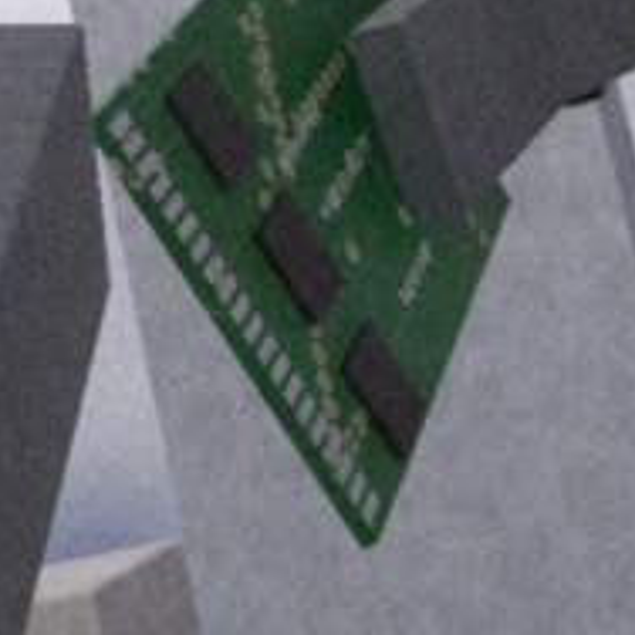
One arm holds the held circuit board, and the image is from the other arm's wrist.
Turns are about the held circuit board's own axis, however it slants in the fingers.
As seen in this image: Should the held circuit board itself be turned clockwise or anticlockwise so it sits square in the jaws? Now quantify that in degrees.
12° clockwise

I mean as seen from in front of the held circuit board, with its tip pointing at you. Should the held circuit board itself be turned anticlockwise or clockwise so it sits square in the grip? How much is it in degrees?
12° clockwise
